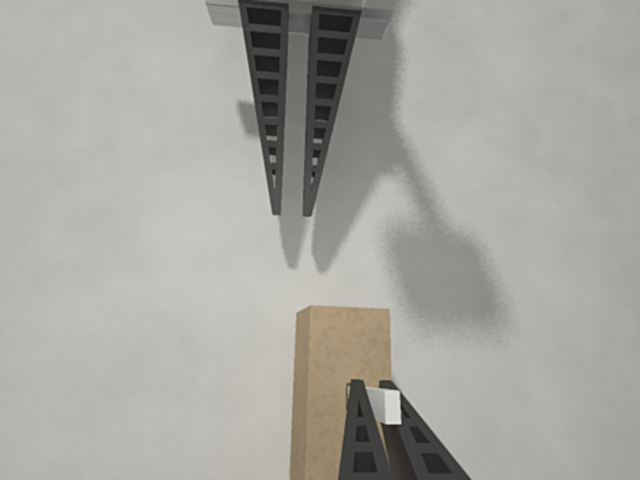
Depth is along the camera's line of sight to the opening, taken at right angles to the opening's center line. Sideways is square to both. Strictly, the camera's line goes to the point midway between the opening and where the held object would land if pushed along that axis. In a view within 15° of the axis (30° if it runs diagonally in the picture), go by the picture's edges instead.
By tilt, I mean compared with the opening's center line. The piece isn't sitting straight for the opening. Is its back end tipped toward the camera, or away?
Toward
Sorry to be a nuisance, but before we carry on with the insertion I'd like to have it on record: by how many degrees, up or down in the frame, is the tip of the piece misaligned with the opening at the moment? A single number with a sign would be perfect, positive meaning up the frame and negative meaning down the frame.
-2.7°
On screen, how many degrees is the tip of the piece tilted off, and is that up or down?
2.7°, down
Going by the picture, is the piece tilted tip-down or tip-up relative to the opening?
tip-down
